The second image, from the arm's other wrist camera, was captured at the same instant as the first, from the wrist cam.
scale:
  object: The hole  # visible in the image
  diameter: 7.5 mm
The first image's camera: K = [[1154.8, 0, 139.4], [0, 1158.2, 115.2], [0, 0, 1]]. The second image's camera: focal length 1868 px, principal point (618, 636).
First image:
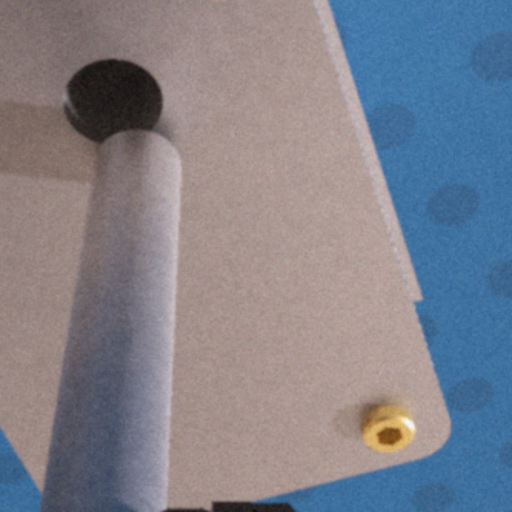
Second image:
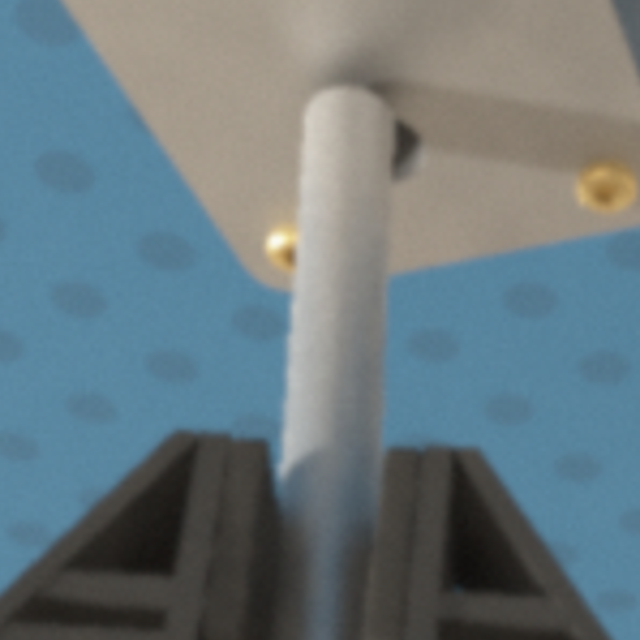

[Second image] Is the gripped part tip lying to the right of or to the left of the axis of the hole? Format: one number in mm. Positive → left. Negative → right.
2
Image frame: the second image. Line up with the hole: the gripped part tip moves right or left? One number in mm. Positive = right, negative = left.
2
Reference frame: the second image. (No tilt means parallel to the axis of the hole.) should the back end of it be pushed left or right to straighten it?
left
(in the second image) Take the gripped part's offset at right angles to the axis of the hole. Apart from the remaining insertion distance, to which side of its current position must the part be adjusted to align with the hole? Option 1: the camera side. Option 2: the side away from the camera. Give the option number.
2
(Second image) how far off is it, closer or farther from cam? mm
closer, 4 mm
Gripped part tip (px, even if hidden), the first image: (137, 163)
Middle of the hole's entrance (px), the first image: (113, 102)
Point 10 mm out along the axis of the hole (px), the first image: (111, 180)
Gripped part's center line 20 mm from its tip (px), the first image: (119, 348)
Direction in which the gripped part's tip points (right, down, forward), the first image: [0.06, -0.53, 0.85]
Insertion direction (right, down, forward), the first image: [-0.01, -0.53, 0.85]
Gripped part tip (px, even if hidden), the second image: (349, 116)
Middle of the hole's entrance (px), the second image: (378, 149)
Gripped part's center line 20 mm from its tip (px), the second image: (339, 317)
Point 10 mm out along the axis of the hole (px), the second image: (366, 244)
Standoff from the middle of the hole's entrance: 1 mm
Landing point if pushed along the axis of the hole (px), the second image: (351, 103)
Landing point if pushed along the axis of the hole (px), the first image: (137, 153)
